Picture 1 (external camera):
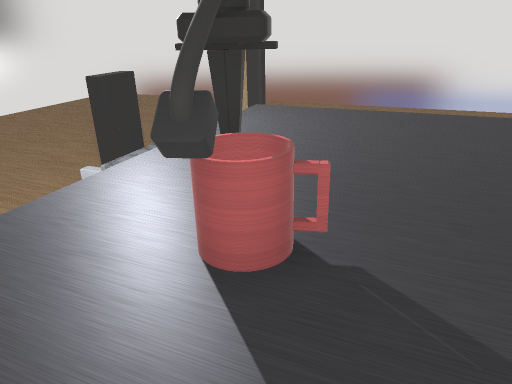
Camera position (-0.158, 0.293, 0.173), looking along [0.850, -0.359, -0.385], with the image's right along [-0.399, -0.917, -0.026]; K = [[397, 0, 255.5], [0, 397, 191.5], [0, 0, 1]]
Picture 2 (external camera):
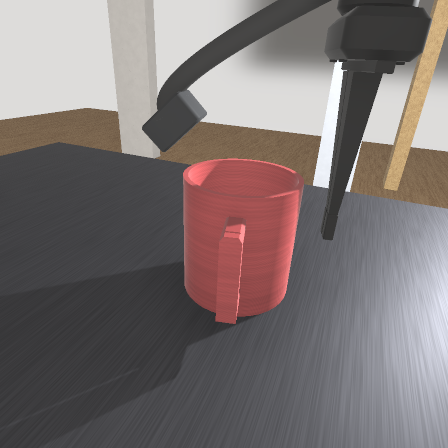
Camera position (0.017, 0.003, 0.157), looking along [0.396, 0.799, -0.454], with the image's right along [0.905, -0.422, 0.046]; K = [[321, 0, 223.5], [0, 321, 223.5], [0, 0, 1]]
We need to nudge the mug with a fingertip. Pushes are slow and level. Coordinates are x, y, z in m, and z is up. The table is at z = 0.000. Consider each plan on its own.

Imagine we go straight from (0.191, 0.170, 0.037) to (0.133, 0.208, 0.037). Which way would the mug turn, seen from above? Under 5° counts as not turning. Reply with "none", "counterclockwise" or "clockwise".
counterclockwise

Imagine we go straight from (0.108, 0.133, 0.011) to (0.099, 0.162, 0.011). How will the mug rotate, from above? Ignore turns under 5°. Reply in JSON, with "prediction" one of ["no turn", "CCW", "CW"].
{"prediction": "CW"}

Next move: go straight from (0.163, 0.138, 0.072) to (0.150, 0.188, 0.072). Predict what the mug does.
It slides, and turns counterclockwise by about 25° (seen from above).

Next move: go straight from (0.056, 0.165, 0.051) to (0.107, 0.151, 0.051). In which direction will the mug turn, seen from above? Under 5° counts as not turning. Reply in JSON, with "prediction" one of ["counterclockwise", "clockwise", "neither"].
{"prediction": "counterclockwise"}

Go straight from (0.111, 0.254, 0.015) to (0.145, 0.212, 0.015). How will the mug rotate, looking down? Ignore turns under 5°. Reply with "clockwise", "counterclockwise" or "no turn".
clockwise

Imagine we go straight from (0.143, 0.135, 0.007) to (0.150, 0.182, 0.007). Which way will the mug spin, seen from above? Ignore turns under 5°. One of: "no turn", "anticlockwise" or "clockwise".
anticlockwise

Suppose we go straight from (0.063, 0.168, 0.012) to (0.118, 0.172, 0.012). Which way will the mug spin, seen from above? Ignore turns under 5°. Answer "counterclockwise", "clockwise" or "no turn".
counterclockwise

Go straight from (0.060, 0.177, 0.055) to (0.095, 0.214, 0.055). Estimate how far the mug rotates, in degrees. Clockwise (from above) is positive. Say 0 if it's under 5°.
17

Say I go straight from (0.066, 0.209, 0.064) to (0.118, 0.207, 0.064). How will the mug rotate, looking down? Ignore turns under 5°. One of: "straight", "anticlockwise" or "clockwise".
clockwise

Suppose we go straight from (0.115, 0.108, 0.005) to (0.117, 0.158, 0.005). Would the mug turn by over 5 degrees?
No

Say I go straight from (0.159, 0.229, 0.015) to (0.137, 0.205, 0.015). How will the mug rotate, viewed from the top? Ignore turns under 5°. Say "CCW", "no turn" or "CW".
no turn
